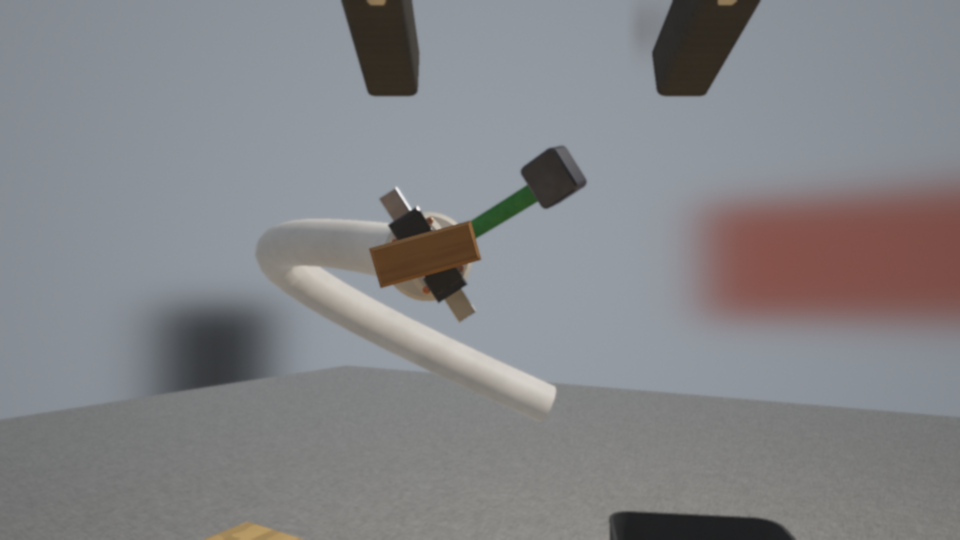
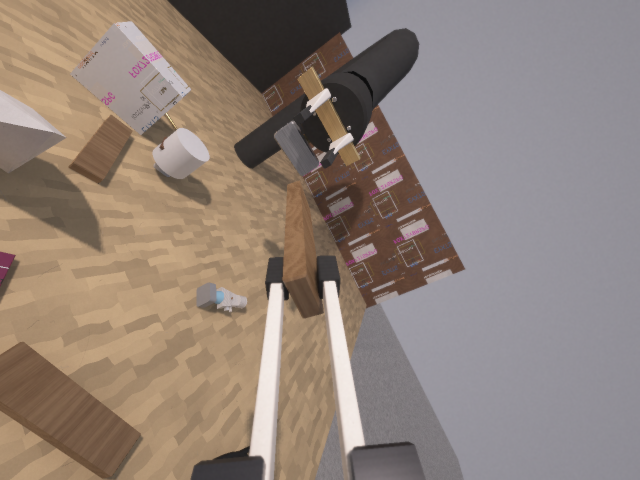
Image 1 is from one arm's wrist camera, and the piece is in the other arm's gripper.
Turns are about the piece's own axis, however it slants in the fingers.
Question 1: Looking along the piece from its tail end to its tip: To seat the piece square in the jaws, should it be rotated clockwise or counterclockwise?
clockwise
